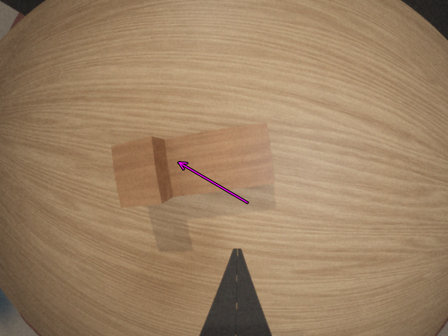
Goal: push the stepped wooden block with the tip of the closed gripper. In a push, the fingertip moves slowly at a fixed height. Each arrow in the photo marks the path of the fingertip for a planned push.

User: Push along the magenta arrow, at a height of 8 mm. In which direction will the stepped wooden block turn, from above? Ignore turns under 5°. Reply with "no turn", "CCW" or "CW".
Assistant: CCW
